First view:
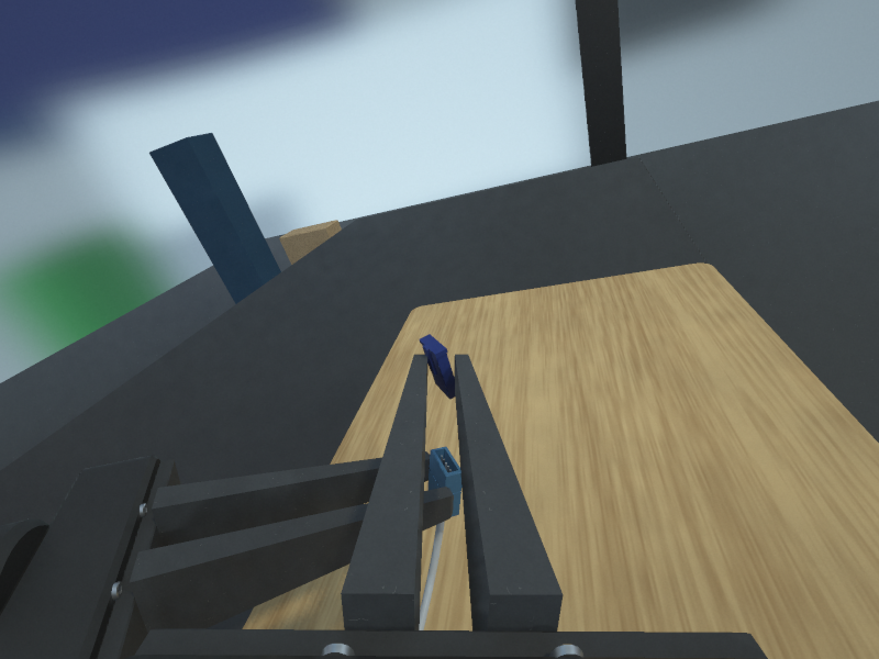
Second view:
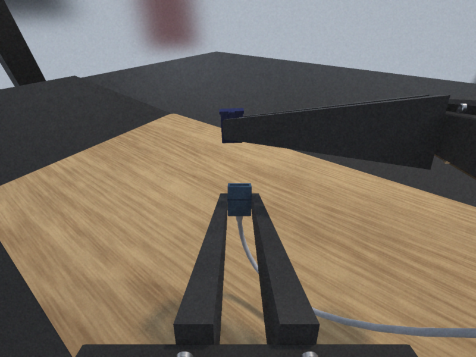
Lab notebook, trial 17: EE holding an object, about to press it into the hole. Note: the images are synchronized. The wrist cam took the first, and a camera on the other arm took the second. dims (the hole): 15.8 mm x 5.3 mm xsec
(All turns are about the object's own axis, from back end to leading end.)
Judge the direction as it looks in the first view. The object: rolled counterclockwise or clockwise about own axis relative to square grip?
counterclockwise
